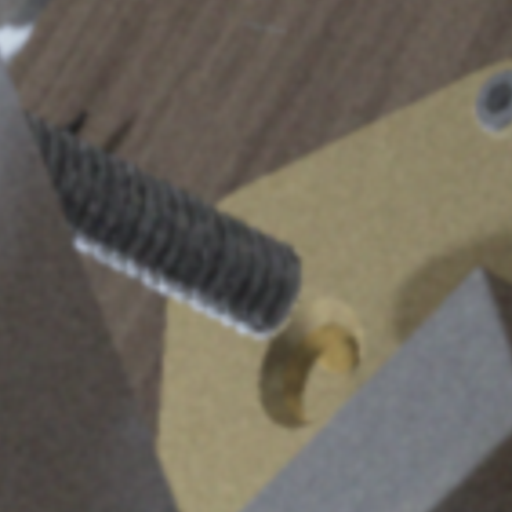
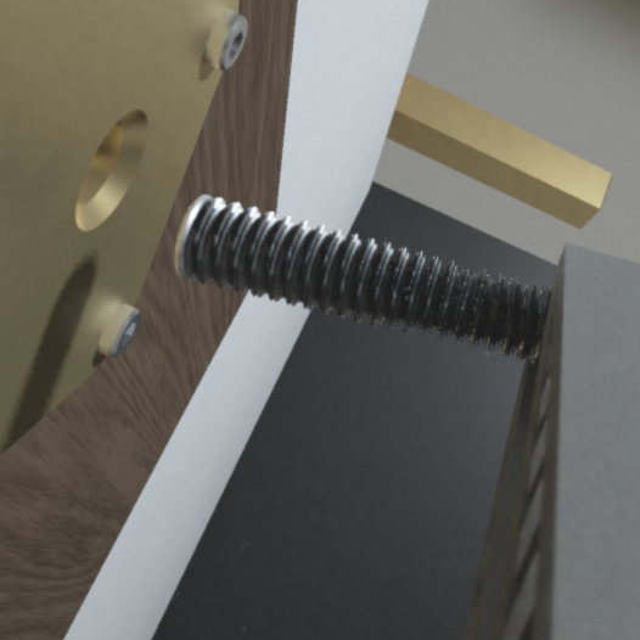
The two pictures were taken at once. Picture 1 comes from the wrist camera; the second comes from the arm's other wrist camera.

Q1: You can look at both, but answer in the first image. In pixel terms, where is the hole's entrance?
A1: (309, 362)

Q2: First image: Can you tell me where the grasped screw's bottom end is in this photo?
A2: (276, 293)

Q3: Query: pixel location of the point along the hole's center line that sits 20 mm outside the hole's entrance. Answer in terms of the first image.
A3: (137, 237)

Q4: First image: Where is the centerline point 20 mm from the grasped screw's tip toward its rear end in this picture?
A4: (72, 189)

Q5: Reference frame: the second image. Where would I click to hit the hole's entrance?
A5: (113, 170)

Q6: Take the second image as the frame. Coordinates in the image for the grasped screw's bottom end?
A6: (192, 235)

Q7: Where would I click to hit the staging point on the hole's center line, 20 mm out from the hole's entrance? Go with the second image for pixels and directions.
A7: (339, 267)

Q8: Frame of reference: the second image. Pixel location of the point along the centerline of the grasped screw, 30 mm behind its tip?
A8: (519, 320)

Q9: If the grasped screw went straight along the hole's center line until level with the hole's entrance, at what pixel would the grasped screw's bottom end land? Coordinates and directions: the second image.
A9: (108, 200)

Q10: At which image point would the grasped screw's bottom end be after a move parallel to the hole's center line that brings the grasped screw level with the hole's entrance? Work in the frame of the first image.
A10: (337, 338)

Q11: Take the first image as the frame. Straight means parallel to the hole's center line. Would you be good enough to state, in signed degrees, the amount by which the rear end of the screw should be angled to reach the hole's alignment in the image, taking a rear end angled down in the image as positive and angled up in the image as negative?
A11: -8°

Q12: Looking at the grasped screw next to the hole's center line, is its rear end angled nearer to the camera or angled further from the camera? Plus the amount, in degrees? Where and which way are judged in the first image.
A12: further, 6 degrees

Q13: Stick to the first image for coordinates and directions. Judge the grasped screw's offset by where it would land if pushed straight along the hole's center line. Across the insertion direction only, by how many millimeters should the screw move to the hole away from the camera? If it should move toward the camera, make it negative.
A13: +1.5 mm

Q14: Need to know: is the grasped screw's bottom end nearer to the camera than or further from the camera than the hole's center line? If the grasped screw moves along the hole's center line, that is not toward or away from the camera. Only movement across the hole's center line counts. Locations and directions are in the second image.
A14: further

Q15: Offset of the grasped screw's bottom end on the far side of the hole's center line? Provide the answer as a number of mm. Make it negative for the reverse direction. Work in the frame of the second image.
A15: +2.1
